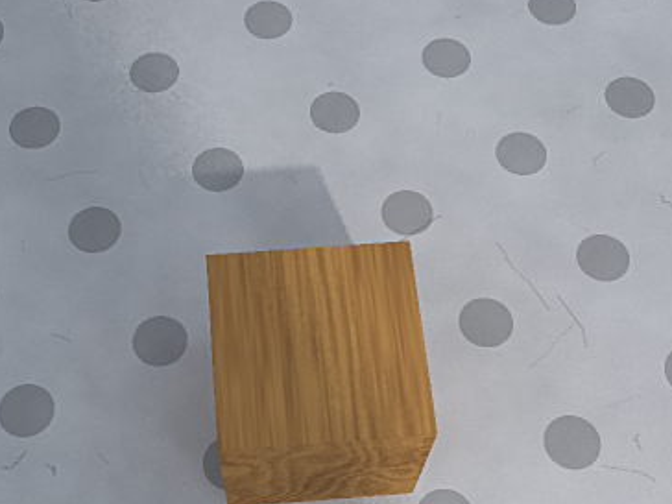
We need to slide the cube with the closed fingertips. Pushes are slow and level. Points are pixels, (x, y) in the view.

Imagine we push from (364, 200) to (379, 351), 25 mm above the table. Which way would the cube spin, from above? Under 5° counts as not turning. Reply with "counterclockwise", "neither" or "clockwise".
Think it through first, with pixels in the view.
In the view, it goes mostly down.
The center of mass is at (314, 380). Projected to the push's height, it's at (314, 387).
The push's line passes right of the center of mass.
Pushing down, right of the center of mass, turns it clockwise.
Answer: clockwise
